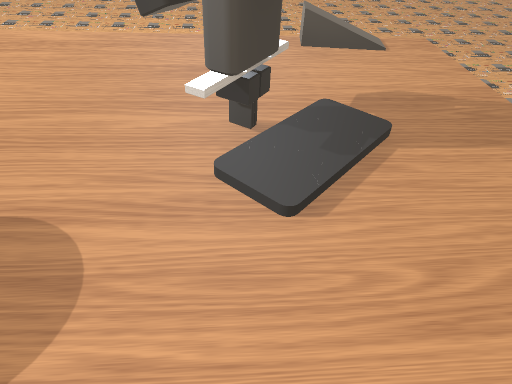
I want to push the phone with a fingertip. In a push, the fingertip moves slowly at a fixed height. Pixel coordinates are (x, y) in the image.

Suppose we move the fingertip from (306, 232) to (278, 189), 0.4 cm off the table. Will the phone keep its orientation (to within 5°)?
No.
